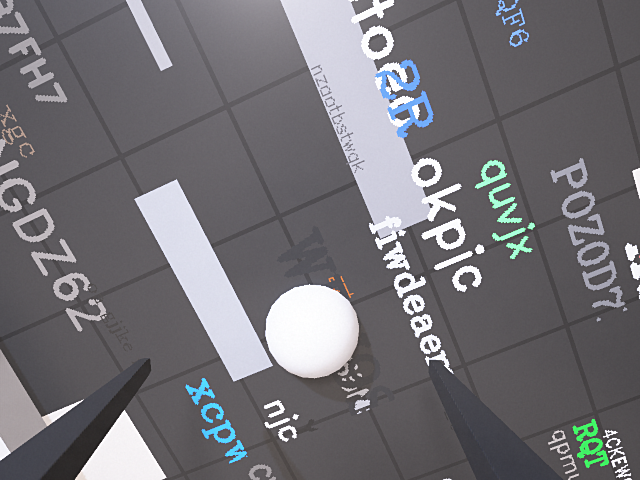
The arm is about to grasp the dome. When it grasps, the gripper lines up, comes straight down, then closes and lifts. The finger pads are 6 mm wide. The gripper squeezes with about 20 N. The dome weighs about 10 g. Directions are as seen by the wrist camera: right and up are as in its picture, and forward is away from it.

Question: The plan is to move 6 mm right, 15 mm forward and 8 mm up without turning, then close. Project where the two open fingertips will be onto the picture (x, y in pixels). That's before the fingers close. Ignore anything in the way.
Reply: (184, 330) and (434, 331)

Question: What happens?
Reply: The fingers miss it, and close on air.
